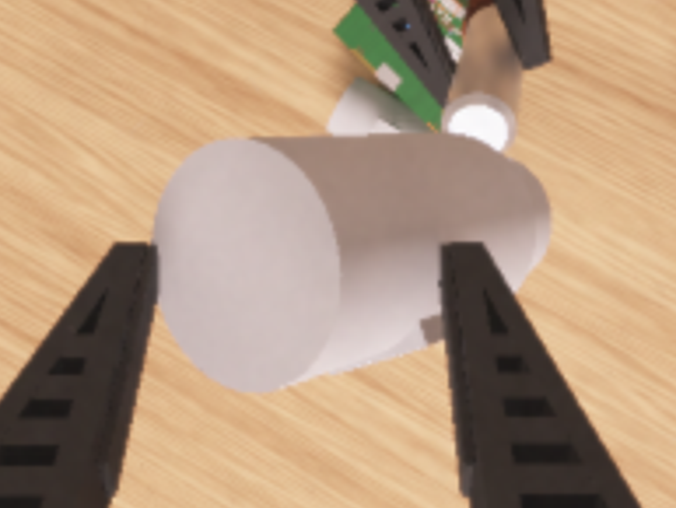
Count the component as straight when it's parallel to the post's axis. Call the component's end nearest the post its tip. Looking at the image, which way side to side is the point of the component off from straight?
Right

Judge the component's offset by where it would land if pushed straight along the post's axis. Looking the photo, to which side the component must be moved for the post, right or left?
Left

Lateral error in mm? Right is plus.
5.6 mm

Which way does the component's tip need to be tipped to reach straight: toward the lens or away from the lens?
Toward the lens, by 21°.

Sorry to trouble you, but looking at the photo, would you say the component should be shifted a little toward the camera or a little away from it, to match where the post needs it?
toward

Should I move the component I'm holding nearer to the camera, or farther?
I should move it nearer.

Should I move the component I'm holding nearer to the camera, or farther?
I should move it nearer.
